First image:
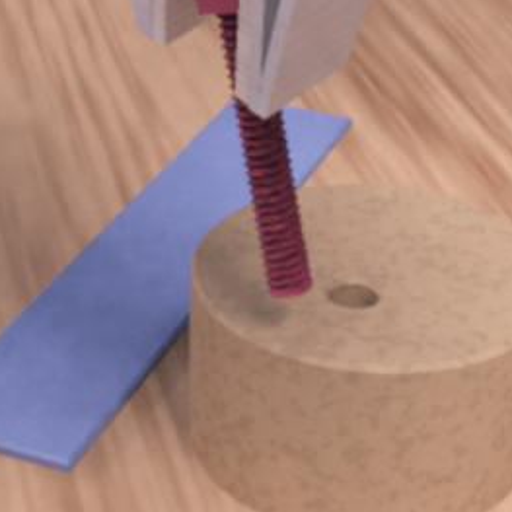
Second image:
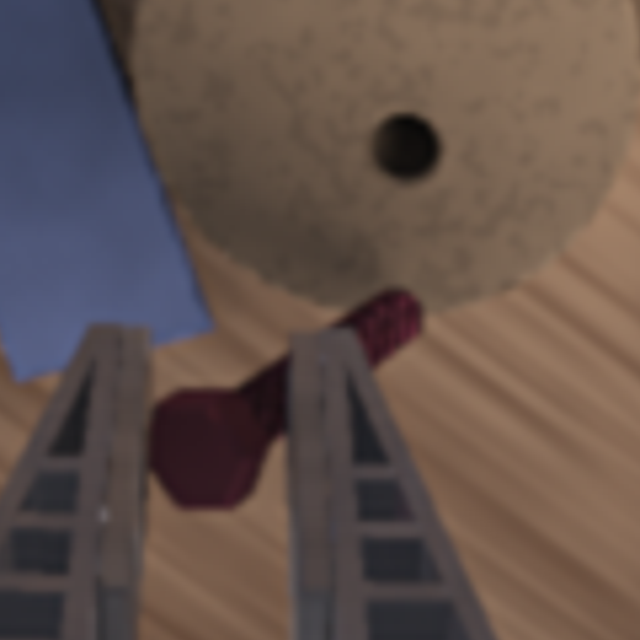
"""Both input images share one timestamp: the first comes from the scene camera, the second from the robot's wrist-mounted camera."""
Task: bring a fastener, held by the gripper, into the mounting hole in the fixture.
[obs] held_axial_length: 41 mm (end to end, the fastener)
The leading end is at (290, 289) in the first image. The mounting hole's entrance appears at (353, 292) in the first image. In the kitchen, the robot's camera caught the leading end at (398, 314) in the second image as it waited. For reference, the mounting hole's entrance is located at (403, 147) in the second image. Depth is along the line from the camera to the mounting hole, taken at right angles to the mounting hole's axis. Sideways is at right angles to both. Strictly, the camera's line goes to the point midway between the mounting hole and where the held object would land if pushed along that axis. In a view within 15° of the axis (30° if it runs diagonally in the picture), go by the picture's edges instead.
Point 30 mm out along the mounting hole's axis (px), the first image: (370, 86)
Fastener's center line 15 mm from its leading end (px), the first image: (270, 177)
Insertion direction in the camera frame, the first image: [-0.01, 0.80, 0.60]
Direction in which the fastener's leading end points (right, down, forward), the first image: [0.19, 0.88, 0.43]
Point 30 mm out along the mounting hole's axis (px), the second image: (352, 233)
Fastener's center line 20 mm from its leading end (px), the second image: (305, 379)
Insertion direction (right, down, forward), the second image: [0.20, -0.13, 0.97]
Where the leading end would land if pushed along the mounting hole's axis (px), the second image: (409, 290)
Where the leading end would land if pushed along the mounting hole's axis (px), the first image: (288, 338)
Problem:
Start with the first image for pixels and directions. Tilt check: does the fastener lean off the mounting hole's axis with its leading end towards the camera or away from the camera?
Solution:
Towards
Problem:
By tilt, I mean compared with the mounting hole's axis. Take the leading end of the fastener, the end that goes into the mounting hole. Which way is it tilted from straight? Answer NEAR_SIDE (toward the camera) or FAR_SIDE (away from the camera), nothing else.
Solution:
NEAR_SIDE
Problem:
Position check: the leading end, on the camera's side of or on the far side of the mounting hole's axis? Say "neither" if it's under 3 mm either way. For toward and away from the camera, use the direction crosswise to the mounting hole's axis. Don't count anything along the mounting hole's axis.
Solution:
Camera's side
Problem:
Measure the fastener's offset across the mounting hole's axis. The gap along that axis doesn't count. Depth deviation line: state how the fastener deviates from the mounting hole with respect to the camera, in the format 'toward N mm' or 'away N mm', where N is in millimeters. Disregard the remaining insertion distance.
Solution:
toward 12 mm
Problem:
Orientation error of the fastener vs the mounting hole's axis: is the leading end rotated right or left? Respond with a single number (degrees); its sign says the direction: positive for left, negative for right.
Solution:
-13
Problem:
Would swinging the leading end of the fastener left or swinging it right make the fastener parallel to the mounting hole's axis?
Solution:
Left
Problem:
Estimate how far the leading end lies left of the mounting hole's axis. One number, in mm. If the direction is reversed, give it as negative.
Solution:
8
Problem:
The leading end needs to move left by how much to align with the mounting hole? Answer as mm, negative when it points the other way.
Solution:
-8
